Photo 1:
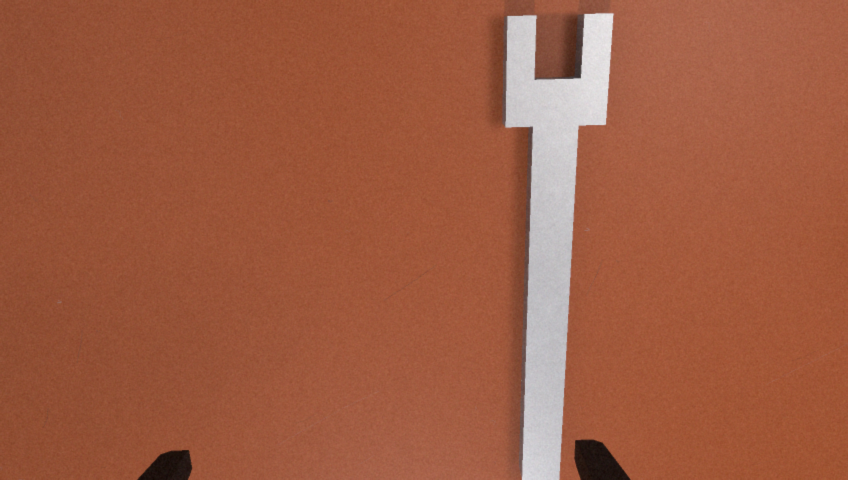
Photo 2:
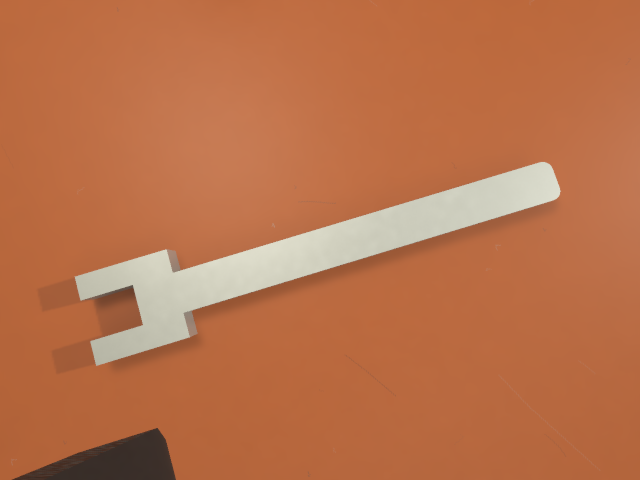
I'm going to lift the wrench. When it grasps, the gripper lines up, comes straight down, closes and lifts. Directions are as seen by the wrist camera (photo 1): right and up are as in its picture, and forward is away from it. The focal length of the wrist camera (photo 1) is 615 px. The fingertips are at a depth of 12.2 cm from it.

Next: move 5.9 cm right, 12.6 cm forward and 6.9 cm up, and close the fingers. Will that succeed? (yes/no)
yes
